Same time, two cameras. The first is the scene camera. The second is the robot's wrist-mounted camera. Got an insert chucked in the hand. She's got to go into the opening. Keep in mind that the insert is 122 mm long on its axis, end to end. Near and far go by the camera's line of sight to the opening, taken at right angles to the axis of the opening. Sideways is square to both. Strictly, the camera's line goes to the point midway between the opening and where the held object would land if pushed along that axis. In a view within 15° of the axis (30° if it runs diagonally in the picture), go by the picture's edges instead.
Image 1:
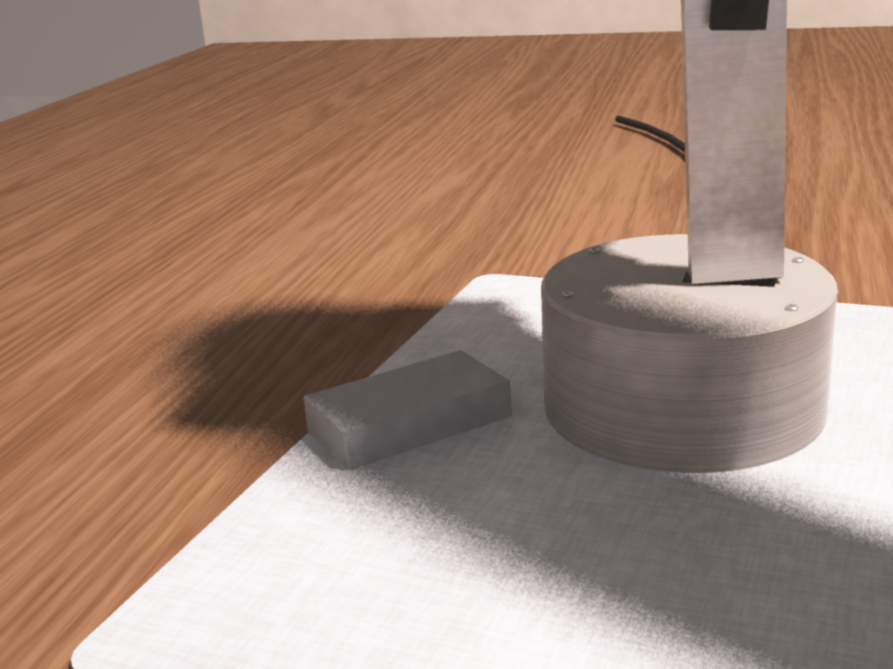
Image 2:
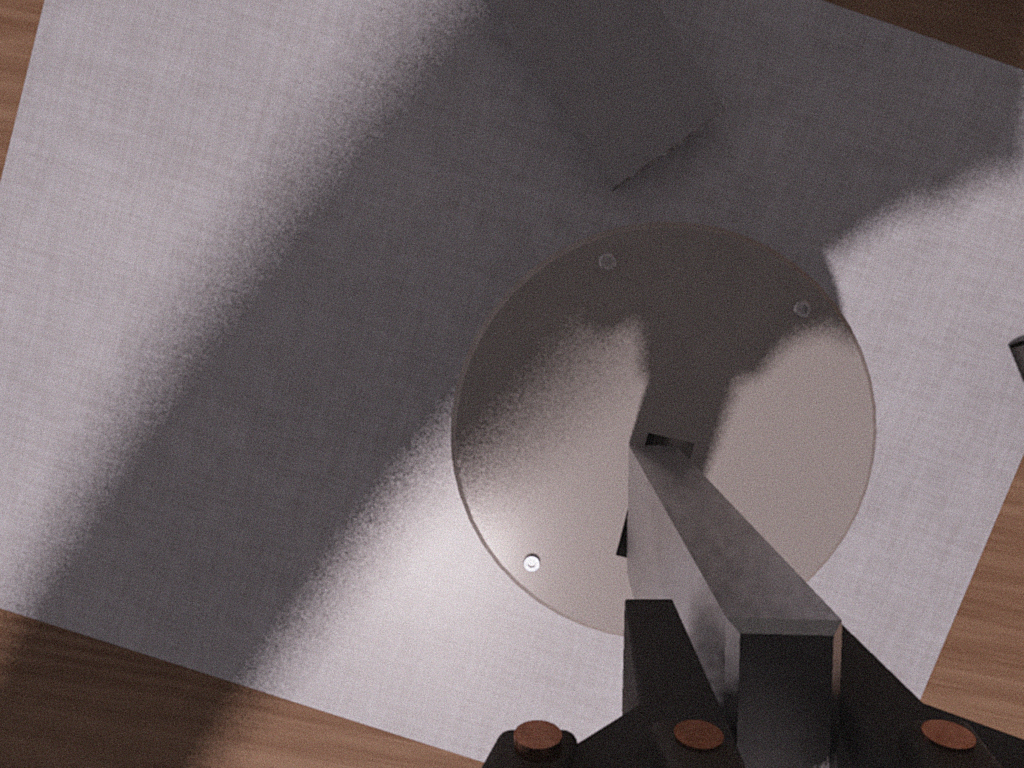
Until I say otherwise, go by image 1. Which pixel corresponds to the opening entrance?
(729, 279)
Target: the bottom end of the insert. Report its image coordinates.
(735, 277)
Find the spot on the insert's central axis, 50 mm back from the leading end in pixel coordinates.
(734, 147)
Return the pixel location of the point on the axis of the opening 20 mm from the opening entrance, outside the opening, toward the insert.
(731, 227)
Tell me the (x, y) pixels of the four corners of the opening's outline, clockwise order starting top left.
(686, 271), (776, 275), (774, 287), (682, 282)
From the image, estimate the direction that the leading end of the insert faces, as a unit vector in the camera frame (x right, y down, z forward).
[0.12, 0.90, 0.42]
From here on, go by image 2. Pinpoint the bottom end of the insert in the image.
(650, 508)
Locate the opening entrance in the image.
(654, 499)
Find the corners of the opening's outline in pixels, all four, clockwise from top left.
(648, 432), (694, 443), (660, 566), (615, 555)
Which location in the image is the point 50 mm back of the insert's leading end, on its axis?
(679, 567)
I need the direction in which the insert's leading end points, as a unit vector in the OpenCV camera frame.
[0.06, -0.07, 1.00]
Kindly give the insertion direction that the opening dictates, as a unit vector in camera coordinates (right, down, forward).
[0.02, -0.12, 0.99]
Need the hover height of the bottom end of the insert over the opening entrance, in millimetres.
1.1 mm
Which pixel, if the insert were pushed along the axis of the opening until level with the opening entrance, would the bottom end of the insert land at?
(650, 507)
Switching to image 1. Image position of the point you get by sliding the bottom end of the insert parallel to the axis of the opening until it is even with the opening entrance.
(735, 279)
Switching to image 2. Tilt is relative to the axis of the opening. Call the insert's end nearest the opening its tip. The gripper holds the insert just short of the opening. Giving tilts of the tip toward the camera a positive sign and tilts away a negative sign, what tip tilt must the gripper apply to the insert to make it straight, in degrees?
+4°
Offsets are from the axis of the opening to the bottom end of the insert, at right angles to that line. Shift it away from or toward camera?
Toward
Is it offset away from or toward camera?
Away
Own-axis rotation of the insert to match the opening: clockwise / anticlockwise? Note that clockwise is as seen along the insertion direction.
Clockwise
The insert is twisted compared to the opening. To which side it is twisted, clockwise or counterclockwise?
Counterclockwise
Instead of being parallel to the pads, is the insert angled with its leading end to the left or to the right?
Right
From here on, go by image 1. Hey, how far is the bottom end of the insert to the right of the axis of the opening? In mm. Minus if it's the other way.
+2.2
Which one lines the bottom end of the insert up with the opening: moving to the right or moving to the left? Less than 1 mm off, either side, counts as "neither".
Left
